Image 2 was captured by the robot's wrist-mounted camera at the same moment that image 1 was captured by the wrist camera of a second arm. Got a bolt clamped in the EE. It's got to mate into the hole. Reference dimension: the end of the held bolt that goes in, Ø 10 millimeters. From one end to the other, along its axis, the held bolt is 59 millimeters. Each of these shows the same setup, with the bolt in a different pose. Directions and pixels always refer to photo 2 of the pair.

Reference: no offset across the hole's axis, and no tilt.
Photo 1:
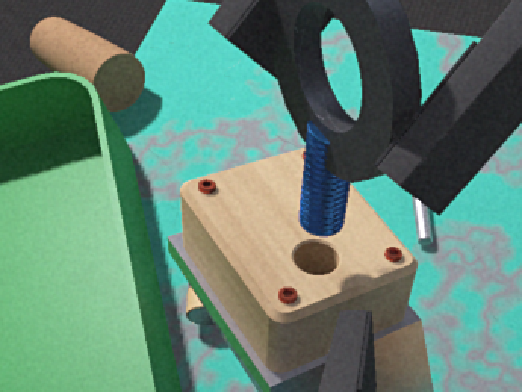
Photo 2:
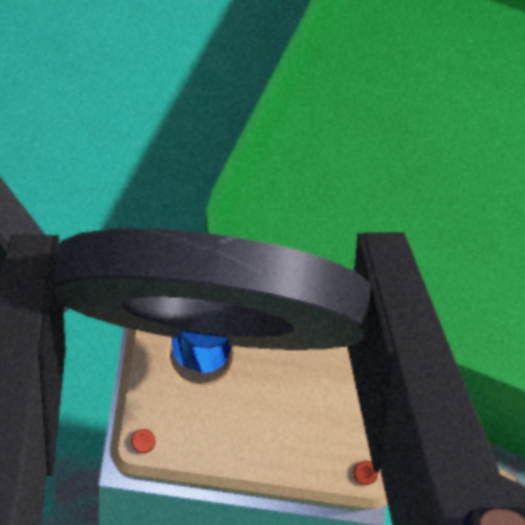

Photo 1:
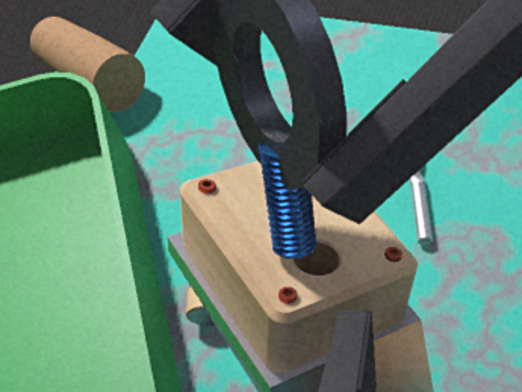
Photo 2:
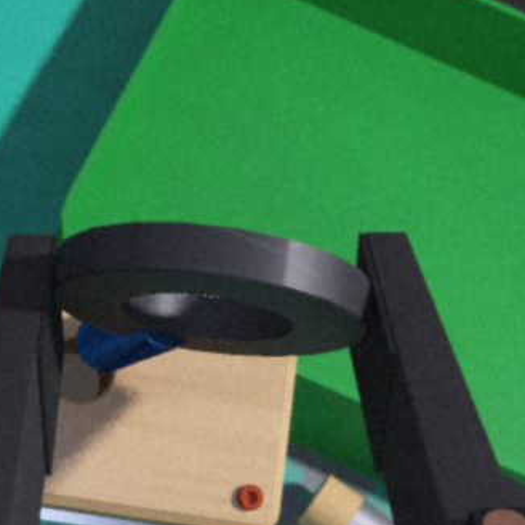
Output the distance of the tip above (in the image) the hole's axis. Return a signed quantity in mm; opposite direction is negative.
3.9
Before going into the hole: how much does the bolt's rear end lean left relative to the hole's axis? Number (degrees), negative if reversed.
-14
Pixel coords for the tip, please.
[103, 341]

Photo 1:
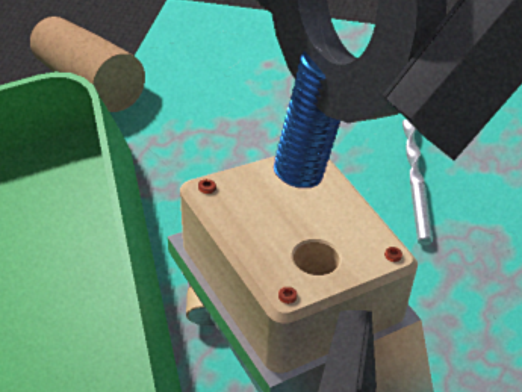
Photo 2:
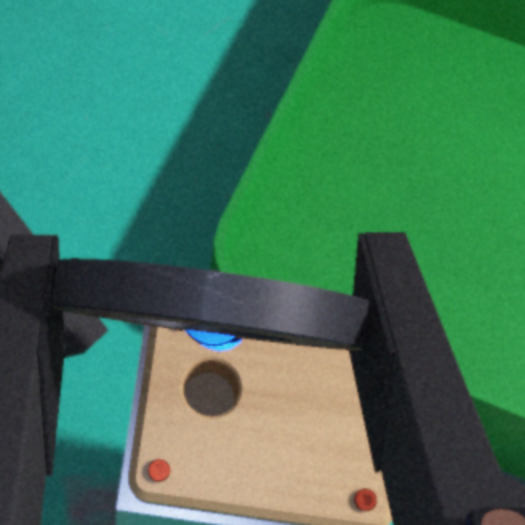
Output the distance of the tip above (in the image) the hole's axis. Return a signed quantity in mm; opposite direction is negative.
7.4
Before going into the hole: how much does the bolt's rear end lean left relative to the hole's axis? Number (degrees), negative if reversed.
4
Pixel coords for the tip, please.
[219, 320]

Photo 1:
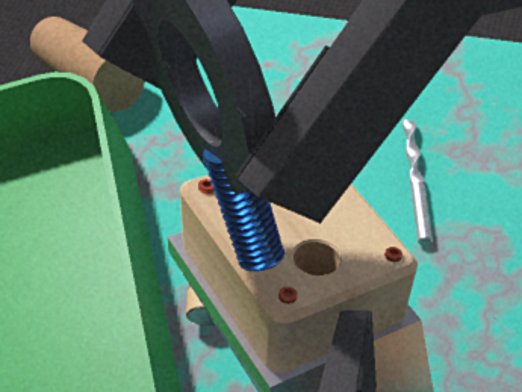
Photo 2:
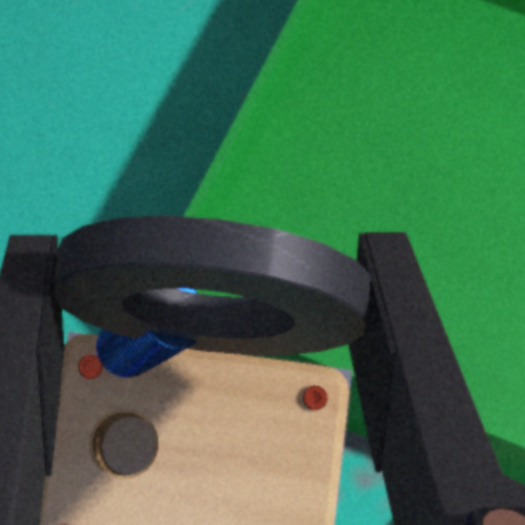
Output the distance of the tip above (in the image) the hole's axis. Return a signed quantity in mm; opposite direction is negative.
14.7
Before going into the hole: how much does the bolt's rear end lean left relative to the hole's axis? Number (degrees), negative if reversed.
-21
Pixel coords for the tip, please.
[124, 348]
